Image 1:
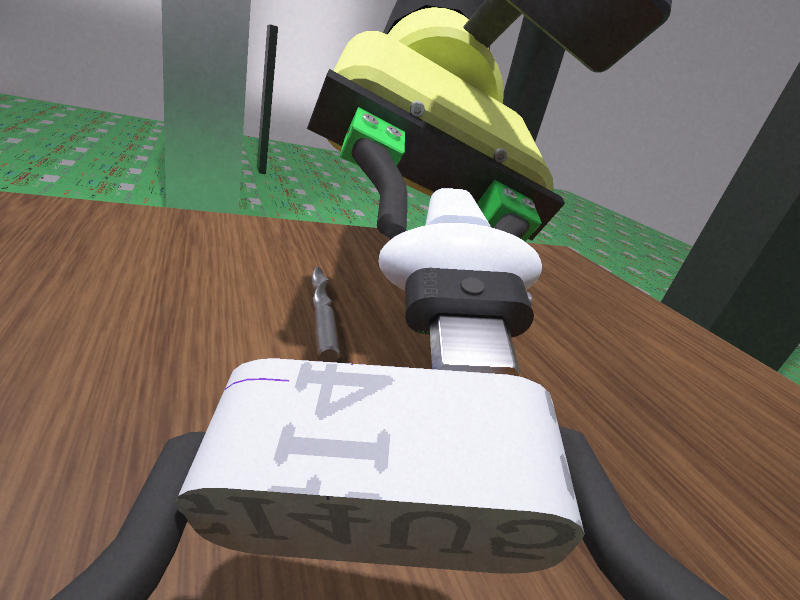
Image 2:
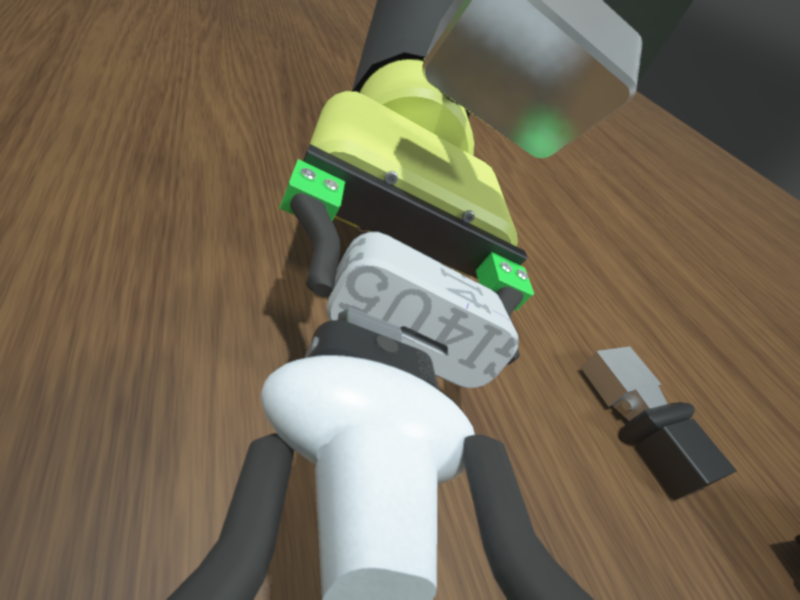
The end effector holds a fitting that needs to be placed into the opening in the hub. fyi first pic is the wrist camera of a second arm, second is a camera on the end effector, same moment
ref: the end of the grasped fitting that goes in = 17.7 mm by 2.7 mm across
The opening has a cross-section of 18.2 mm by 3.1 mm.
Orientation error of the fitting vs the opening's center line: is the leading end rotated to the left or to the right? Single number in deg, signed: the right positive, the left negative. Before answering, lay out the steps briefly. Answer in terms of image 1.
Leading end at [478, 369]
50 mm back along its center line: [454, 229]
If it were straight, that would be at [464, 228]
The difference has a component of 10.2 px to the left
At about 3.57 px/mm, that's 10.2 / 3.57 = 2.9 mm
Its tail end leans asin(2.9 / 50) = 3° that way, so its leading end points to the right
So: +3

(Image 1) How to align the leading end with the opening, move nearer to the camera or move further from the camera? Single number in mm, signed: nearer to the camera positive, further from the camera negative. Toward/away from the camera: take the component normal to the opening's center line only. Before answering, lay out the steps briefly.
Image 1: leading end at [478, 369], opening at [383, 413]
Image 2: leading end at [372, 321], opening at [423, 340]
Let g be the gap along the axis, d the offset away from image 1's camera, and s the offset to the right in image 1
s ≈ 17.9 mm
In image 1 it looks 9.9 mm out along the axis: 0.85 g - 0.53 d + 0.07 s = 9.9
In image 2 it looks -6.3 mm out along the axis: 0.55 g + 0.62 d - 0.56 s = -6.3
Solving: g = 9.0 mm, d = -1.9 mm
So: -1.9

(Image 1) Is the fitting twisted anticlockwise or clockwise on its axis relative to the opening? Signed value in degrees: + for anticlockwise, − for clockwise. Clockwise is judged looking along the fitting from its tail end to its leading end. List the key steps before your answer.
Across its leading end, its midline runs from [436, 367] to [519, 371]
Matched to the opening, that would run from [436, 368] to [519, 370]
So it's rolled about 2° anticlockwise
So: +2

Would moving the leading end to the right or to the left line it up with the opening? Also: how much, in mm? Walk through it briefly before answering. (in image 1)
Leading end at [478, 369], opening at [383, 413]
Gap along the axis ≈ 9.0 mm
Pushed straight in, it lands at [481, 409]
Its miss has a component of 98.1 px to the right
Scale that way ≈ 5.48 px/mm
Offset = 98.1 / 5.48 = 17.9 mm
So: left, 17.9 mm
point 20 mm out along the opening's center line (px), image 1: [391, 334]
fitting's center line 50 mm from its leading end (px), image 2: [377, 502]
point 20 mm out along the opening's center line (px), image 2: [429, 385]
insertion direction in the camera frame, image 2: [-0.02, -0.47, 0.88]
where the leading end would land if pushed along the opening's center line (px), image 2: [374, 304]
